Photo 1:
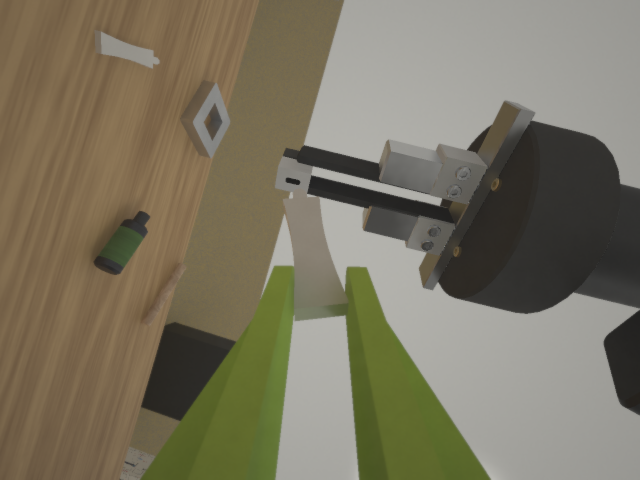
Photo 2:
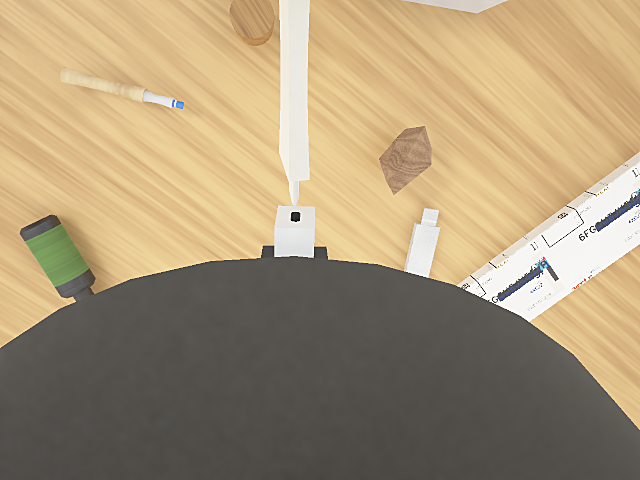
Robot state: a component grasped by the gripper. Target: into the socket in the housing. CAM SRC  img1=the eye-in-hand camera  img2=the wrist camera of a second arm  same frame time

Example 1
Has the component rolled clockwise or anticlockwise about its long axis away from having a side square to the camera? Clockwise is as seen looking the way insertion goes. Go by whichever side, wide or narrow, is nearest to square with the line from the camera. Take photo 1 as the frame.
clockwise
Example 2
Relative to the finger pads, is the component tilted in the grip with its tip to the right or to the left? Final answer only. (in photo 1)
left
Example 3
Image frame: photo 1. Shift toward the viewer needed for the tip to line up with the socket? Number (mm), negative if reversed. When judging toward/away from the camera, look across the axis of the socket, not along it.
+0.3
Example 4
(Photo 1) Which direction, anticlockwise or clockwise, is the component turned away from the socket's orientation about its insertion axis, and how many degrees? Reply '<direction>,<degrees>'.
anticlockwise,12.7
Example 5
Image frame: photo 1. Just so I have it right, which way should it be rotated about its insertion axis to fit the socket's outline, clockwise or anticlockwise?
Clockwise
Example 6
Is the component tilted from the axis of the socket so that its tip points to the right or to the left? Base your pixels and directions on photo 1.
left
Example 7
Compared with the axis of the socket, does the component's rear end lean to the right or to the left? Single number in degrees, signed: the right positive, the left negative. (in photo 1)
+11.6
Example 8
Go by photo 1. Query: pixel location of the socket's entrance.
(292, 181)
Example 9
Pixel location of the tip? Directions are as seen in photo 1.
(298, 189)
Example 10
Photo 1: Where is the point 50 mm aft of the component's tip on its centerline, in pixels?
(315, 279)
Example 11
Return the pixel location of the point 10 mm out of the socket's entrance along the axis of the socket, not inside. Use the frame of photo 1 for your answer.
(289, 192)
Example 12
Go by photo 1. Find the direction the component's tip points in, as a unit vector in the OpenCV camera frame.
[-0.14, -0.61, 0.78]
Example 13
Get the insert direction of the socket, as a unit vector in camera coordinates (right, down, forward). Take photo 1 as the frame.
[0.05, -0.58, 0.81]
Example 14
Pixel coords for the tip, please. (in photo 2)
(293, 202)
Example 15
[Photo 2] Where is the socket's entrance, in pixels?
(295, 216)
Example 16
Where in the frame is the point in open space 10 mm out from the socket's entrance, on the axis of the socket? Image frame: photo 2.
(296, 179)
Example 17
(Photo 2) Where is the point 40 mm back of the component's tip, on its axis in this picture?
(293, 30)
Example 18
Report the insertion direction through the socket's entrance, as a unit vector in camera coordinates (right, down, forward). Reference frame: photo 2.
[-0.03, 0.89, 0.46]
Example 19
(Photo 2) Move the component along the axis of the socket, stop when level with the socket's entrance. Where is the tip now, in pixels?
(293, 221)
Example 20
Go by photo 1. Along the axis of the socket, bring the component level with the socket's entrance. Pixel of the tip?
(300, 183)
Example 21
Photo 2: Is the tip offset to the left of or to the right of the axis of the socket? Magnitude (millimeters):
left, 0.5 mm
